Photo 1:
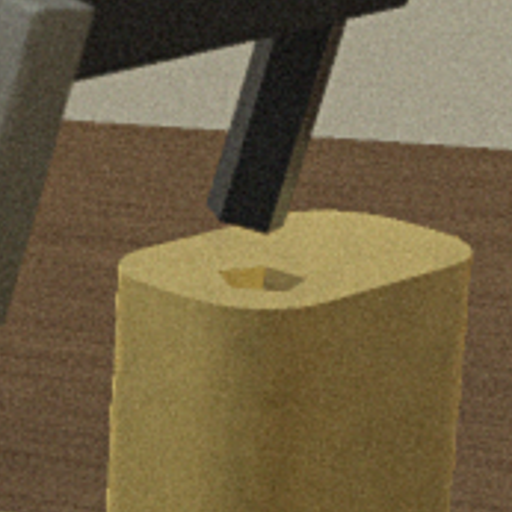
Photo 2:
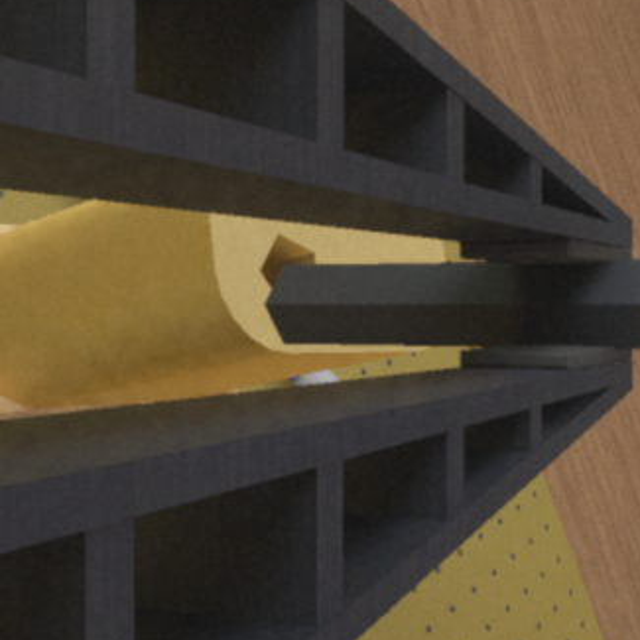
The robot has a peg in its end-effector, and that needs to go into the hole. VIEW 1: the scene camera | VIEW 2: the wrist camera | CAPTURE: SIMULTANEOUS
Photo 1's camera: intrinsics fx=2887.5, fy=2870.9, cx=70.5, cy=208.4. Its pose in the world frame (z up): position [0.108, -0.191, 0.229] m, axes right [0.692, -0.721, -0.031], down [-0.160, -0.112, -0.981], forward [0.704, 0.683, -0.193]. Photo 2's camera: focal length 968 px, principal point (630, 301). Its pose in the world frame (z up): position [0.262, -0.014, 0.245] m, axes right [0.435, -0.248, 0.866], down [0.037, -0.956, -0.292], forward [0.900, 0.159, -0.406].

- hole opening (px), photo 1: (261, 278)
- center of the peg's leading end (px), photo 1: (244, 218)
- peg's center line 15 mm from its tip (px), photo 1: (283, 92)
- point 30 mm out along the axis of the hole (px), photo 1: (278, 25)
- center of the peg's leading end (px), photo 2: (291, 304)
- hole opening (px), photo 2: (292, 273)
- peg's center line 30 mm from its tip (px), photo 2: (534, 304)
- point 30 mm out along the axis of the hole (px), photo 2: (482, 222)
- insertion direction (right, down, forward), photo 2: [-0.89, 0.19, 0.42]
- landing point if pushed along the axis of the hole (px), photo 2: (224, 321)
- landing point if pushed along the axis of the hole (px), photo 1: (238, 311)

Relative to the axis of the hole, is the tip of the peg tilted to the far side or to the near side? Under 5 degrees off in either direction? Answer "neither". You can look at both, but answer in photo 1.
neither

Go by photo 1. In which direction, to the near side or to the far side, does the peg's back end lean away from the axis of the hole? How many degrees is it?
near side, 1 degree

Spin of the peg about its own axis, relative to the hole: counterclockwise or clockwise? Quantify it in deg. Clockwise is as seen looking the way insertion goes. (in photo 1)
counterclockwise, 3 degrees

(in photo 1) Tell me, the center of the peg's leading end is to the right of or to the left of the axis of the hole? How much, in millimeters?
left, 2.4 mm

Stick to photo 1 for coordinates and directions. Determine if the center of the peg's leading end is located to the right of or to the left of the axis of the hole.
left

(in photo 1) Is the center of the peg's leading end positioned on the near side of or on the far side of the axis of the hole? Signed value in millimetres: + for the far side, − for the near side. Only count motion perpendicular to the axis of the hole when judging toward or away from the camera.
-13.2

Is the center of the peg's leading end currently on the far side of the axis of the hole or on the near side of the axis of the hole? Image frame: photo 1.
near side

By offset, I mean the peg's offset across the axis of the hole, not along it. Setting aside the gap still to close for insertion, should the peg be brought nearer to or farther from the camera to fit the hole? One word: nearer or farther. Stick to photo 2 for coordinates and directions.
farther

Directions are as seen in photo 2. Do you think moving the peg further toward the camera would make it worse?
Yes
